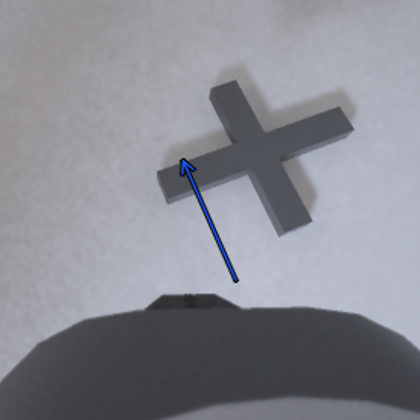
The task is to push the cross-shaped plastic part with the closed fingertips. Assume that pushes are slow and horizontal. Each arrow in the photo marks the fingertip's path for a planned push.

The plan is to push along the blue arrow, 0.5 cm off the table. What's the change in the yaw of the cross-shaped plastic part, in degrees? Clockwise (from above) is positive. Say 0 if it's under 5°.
19
